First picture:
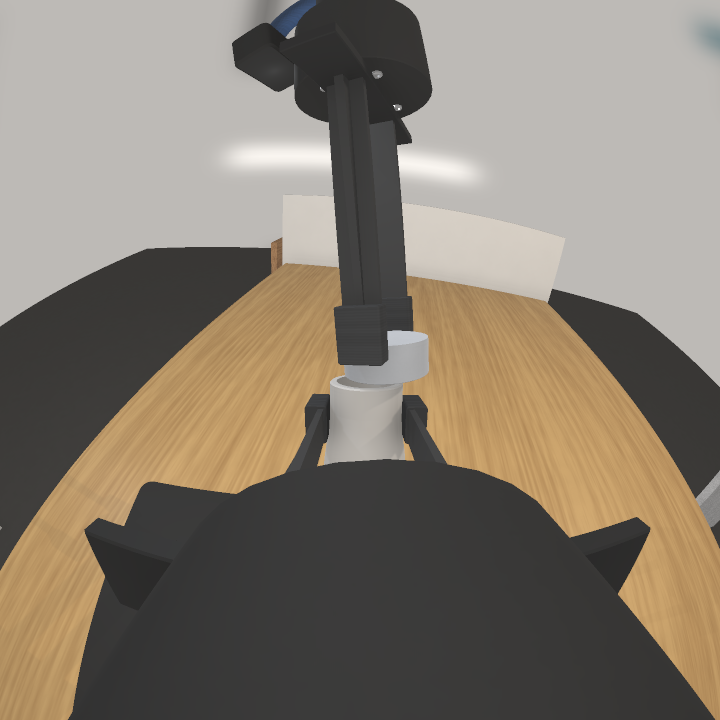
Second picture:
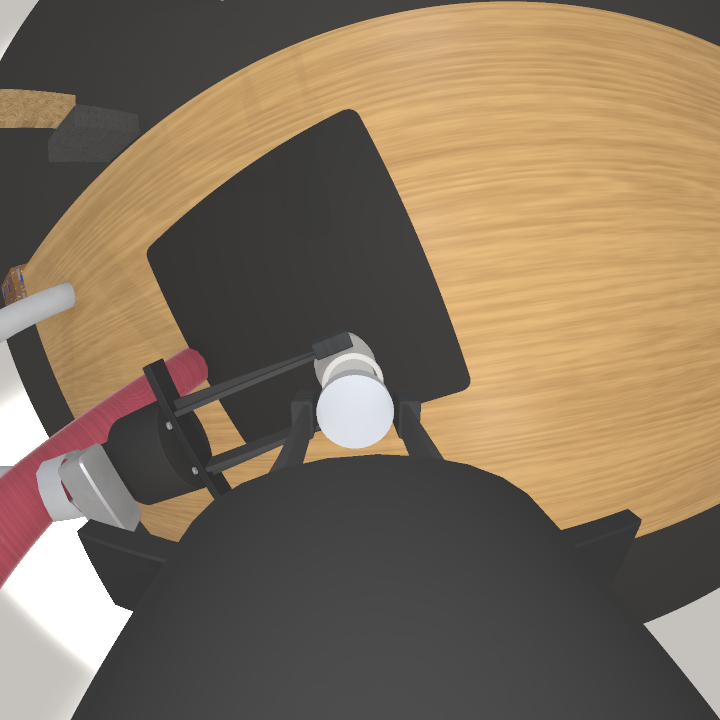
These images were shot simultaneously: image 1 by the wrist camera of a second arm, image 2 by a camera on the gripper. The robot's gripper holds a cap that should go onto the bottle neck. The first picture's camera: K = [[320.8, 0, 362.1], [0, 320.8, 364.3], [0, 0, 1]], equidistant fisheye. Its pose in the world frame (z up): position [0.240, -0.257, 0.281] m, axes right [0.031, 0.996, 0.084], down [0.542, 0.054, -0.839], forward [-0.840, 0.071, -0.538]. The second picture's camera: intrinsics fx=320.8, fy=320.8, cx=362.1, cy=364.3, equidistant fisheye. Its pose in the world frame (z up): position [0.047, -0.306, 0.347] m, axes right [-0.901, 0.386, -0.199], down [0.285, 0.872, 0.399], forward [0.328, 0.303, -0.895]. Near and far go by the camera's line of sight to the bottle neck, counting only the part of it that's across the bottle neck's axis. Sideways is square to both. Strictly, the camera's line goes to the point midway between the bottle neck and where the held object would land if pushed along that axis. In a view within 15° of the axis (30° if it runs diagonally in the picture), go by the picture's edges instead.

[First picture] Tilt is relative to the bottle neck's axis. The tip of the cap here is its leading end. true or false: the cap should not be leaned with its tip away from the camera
true
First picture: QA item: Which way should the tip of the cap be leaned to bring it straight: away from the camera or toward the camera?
The tip should be leaned 5° toward the camera.
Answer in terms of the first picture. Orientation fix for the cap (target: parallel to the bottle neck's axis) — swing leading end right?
No
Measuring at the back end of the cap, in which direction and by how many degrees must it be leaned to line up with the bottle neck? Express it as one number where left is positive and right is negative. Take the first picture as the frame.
-5°
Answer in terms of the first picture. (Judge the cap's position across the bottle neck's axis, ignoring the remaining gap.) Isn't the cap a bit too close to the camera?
Yes
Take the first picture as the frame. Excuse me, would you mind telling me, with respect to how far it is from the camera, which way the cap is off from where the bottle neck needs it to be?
Too near the camera
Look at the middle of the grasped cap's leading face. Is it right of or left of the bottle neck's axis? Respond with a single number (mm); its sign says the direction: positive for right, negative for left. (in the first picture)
9.6
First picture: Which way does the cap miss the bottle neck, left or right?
right
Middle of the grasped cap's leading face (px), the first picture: [386, 371]
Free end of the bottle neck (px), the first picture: [366, 380]
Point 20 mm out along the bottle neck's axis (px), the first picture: [367, 339]
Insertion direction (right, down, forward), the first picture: [-0.02, 0.99, 0.17]
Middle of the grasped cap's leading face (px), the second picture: [354, 404]
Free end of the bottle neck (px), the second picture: [353, 384]
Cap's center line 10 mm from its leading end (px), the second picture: [355, 409]
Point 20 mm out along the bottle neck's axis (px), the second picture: [358, 394]
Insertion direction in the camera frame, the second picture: [-0.15, -0.21, 0.97]
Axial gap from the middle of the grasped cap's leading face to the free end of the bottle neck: 5.4 mm
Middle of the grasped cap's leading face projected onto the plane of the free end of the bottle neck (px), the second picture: [353, 400]
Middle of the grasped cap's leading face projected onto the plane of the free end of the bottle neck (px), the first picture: [386, 382]
